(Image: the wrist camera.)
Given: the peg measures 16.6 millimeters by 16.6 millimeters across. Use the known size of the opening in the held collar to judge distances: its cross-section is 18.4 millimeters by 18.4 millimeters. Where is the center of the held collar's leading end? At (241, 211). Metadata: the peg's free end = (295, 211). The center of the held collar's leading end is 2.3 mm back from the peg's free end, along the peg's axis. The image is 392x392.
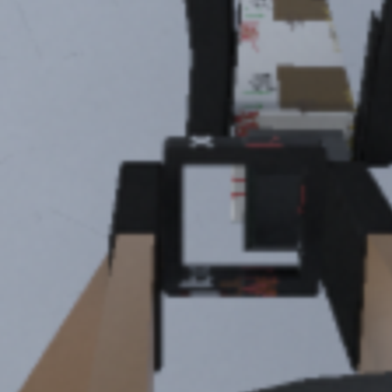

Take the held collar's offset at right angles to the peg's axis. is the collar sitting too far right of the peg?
no

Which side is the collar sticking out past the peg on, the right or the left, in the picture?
left

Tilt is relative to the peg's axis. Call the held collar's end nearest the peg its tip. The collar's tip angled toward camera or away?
away

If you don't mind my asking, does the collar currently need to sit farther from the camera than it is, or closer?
farther

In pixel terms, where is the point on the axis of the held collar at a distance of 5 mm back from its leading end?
(243, 221)

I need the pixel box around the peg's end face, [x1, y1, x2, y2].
[255, 174, 337, 248]

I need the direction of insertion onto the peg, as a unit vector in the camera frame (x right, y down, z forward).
[0.07, -0.42, 0.91]

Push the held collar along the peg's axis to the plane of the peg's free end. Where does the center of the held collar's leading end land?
(241, 205)

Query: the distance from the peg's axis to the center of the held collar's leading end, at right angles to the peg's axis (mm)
8.8
